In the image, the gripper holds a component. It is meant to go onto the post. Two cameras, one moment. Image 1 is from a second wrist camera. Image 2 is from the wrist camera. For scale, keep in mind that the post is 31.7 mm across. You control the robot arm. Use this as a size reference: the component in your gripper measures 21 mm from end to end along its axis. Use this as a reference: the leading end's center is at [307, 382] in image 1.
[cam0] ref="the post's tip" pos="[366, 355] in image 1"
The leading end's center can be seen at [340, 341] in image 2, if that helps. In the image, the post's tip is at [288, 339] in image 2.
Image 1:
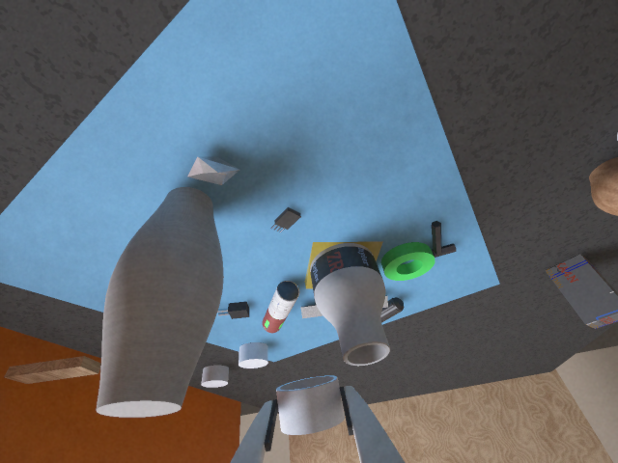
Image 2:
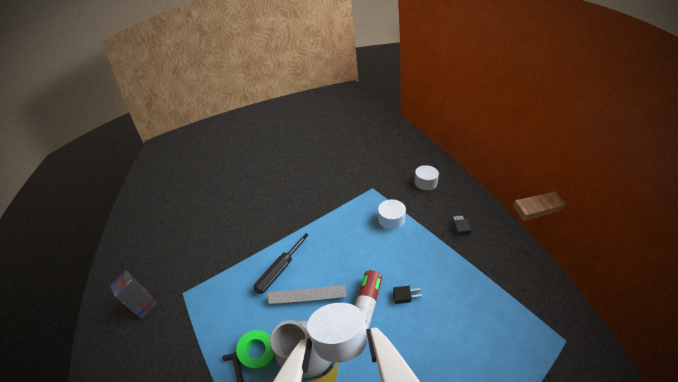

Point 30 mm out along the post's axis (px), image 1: [380, 405]
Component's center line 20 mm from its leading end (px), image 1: [312, 421]
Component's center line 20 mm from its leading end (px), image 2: [335, 322]
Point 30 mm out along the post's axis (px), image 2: [276, 331]
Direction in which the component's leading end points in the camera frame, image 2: [0.17, 0.93, 0.33]
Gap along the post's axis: 14.0 mm
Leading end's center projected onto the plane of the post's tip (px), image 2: [342, 344]
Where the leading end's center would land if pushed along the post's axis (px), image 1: [304, 359]
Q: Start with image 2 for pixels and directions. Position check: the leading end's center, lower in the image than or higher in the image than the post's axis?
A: Lower
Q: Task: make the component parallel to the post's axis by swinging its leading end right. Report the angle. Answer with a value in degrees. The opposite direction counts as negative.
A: -4
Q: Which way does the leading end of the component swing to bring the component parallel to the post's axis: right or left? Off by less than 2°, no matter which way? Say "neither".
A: Left
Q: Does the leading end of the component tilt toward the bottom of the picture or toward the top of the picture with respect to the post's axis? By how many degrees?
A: Down, 29°
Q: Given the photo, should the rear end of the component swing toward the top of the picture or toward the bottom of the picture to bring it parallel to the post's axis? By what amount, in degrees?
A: Down, 29°
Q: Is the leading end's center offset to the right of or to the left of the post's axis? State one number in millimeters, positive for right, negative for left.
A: +41.0
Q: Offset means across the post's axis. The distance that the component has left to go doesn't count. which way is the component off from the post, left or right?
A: right
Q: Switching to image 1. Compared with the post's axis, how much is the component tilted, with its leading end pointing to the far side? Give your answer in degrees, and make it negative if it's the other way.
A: -29
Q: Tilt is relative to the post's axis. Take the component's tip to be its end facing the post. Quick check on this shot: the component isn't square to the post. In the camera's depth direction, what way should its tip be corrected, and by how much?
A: Away from the camera, 29°
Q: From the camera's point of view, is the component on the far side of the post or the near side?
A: The near side
